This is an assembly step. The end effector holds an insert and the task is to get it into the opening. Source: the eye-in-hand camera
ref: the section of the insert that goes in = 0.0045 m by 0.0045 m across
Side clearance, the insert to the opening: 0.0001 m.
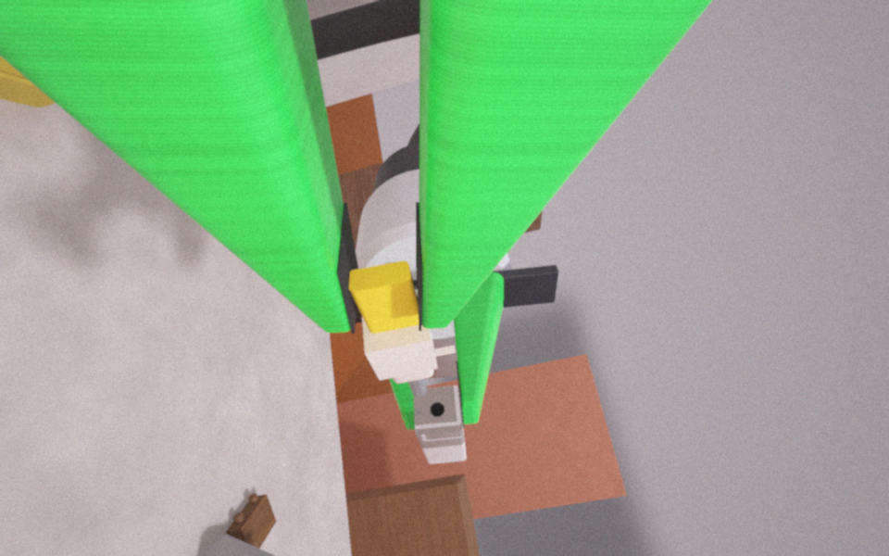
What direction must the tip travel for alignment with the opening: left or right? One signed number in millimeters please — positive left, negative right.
-3.8

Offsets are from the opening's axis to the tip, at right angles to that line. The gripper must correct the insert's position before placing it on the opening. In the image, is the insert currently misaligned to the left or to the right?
To the left

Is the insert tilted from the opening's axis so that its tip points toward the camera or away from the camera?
away

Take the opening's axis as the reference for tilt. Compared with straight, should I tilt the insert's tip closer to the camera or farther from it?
Closer to the camera.
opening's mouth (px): (437, 409)
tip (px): (419, 389)
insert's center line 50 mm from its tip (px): (390, 308)
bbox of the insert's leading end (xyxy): [412, 382, 426, 396]
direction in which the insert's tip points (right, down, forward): [0.08, 0.57, 0.82]
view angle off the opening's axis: 20°
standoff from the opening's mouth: 18.8 mm
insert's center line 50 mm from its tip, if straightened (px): (391, 301)
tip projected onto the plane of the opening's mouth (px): (426, 410)
